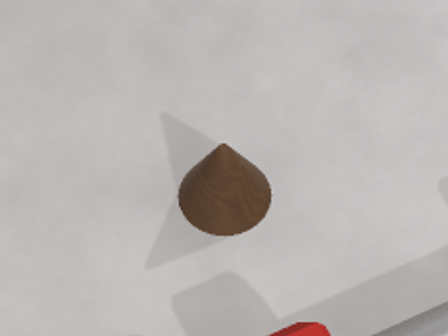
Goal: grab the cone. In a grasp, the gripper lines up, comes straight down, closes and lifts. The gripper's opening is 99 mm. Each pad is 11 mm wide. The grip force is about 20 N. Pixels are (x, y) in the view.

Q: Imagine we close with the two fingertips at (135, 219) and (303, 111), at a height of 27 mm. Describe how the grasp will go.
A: It's held firmly, and lifts cleanly.
